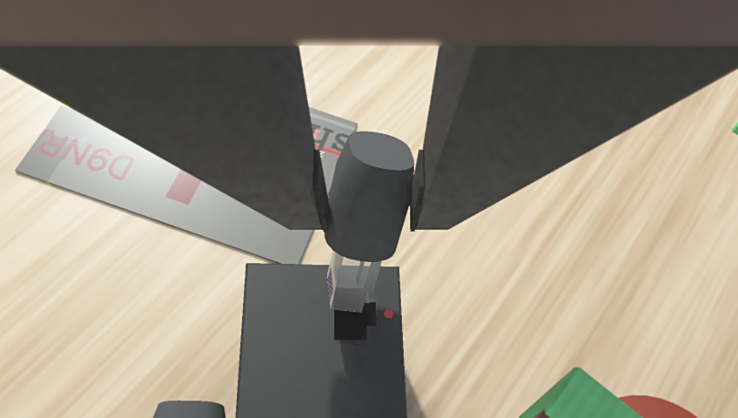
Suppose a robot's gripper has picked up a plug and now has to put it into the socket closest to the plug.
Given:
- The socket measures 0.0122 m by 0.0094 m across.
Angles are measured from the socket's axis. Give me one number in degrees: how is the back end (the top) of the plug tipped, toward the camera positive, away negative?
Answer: -30°
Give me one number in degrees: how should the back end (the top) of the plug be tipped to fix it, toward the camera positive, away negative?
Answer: +30°
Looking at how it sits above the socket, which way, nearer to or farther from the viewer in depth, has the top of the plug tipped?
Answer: Away from the viewer
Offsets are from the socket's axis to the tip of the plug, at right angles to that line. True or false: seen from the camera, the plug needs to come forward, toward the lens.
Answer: True
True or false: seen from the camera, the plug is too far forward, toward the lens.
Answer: False
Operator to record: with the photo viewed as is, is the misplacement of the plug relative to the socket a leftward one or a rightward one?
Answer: Leftward
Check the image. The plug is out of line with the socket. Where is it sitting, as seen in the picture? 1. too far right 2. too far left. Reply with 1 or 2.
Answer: 2
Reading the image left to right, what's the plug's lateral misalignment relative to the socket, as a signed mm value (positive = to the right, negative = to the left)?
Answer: -2 mm
